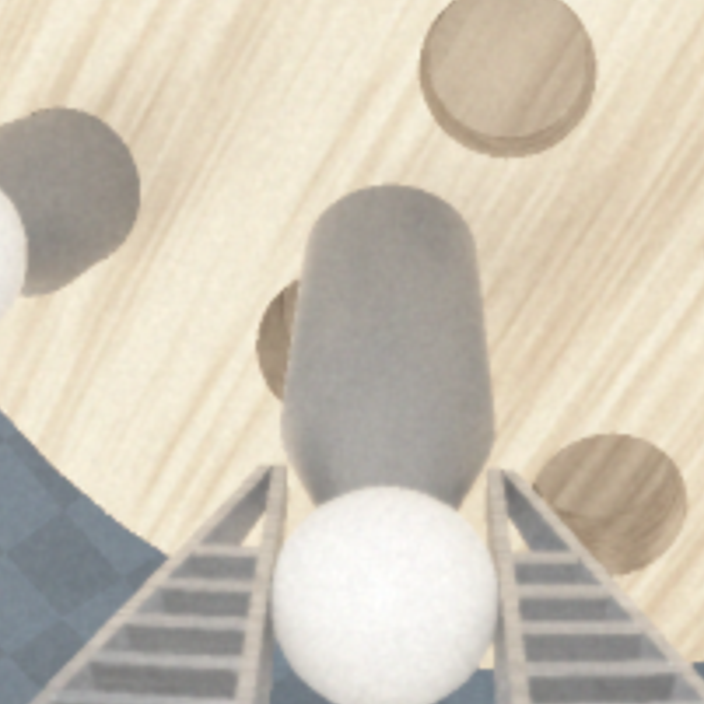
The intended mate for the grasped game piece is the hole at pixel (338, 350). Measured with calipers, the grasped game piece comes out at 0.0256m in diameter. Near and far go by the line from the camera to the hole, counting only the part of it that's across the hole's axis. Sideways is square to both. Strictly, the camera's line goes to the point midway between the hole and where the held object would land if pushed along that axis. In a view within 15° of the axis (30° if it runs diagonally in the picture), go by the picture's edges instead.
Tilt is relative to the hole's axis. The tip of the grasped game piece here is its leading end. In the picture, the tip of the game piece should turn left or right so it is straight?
right

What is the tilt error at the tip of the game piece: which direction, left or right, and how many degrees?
Left, 11°

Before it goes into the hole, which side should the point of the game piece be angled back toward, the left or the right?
It should be angled back toward the right.

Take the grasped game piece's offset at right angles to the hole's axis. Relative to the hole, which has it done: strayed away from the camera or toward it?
toward

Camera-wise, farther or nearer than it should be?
Nearer

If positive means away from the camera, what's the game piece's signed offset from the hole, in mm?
-18 mm

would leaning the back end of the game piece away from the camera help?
no

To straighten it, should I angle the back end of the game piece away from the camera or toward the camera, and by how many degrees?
Toward the camera, 13 degrees

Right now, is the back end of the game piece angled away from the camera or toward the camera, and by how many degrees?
Away from the camera, 13 degrees

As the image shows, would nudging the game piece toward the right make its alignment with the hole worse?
Yes

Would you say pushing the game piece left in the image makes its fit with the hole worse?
No
